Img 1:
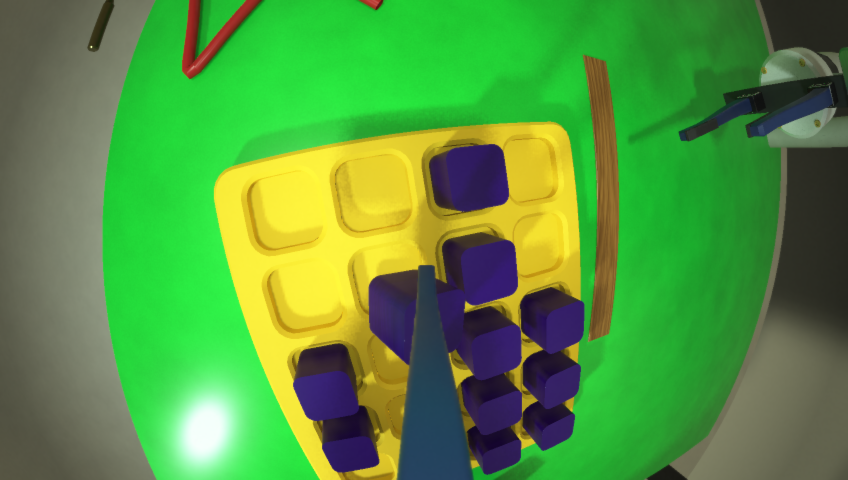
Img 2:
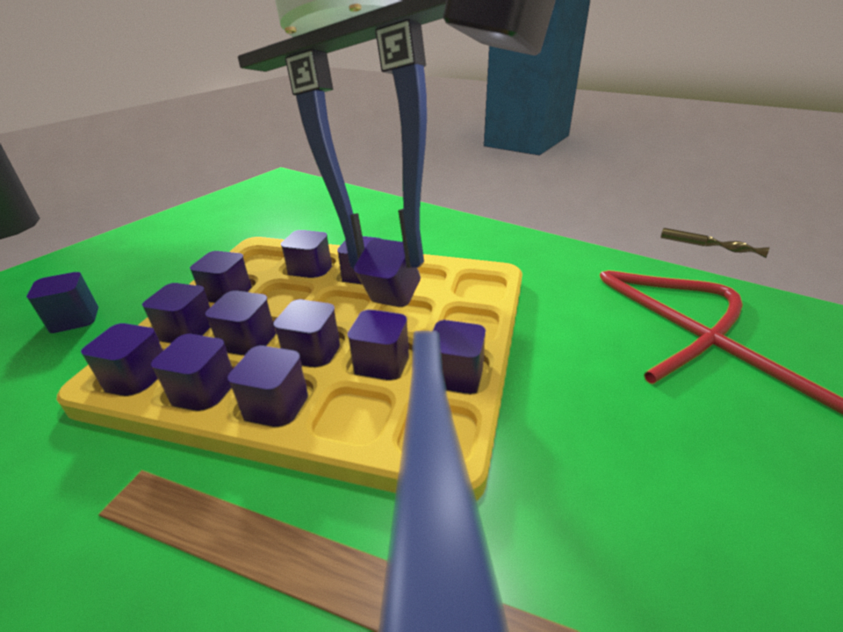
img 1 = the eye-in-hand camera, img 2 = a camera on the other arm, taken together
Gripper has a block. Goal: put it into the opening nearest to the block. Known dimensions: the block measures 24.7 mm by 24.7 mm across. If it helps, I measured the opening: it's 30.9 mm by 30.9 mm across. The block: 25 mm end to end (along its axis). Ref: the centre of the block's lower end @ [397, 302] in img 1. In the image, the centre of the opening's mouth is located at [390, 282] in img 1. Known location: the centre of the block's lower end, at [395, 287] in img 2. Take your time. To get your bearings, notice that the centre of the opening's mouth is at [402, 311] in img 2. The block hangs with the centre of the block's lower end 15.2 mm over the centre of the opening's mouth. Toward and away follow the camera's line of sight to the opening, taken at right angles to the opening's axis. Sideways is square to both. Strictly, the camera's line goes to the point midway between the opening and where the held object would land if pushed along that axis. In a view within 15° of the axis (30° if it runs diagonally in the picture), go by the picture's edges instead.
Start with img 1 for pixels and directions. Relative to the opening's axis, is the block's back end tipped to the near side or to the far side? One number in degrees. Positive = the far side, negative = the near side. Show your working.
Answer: Leading end at [397, 302]
10 mm back along its center line: [411, 311]
If it were straight, that would be at [401, 311]
The difference has a component of 5.1 px to the far side
At about 2.5 px/mm, that's 5.1 / 2.5 = 2.0 mm
Its back end leans asin(2.0 / 10) = 12° that way, so its leading end points to the near side
So: 12

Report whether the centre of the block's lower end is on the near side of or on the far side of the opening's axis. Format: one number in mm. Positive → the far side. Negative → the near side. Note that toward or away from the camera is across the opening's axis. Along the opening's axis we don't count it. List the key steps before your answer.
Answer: Img 1: leading end at [397, 302], opening at [390, 282]
Img 2: leading end at [395, 287], opening at [402, 311]
Let g be the gap along the axis, d the offset away from img 1's camera, and s the offset to the right in img 1
s ≈ -1.2 mm
In img 1 it looks 8.0 mm out along the axis: 0.31 g + 0.95 d + 0.01 s = 8.0
In img 2 it looks 13.3 mm out along the axis: 0.82 g + 0.05 d - 0.58 s = 13.3
Solving: g = 15.2 mm, d = 3.5 mm
So: 3.5

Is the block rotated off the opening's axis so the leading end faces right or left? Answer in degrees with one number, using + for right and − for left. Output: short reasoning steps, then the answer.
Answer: Leading end at [397, 302]
10 mm back along its center line: [411, 311]
If it were straight, that would be at [401, 311]
The difference has a component of 8.4 px right
At about 2.74 px/mm, that's 8.4 / 2.74 = 3.1 mm
Its back end leans asin(3.1 / 10) = 18° that way, so its leading end points left
So: -18

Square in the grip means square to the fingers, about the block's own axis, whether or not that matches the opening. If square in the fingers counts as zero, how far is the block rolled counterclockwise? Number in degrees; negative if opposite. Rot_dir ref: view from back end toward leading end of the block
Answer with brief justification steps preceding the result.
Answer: Across its leading end, its midline runs from [397, 329] to [397, 272]
Square in the fingers, that would run from [399, 328] to [394, 272]
So it's rolled about 6° clockwise
So: -6

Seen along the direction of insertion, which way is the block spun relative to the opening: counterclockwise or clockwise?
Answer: It's spun clockwise.

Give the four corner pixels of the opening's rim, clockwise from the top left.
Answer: [348, 255], [419, 240], [430, 306], [363, 321]

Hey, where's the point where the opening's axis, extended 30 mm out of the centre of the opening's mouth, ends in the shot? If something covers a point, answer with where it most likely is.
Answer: [403, 306]

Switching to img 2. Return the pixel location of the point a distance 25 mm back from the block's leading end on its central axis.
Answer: [381, 257]

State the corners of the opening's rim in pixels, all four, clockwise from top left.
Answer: [385, 293], [435, 299], [422, 331], [368, 323]

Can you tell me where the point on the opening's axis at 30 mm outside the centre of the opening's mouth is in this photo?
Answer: [400, 265]

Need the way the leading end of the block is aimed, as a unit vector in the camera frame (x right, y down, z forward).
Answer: [0.23, 0.57, 0.79]

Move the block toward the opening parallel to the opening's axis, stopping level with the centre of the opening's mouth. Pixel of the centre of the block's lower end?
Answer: [396, 310]

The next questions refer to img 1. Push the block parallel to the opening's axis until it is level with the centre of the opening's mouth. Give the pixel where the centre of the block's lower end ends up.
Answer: [391, 290]
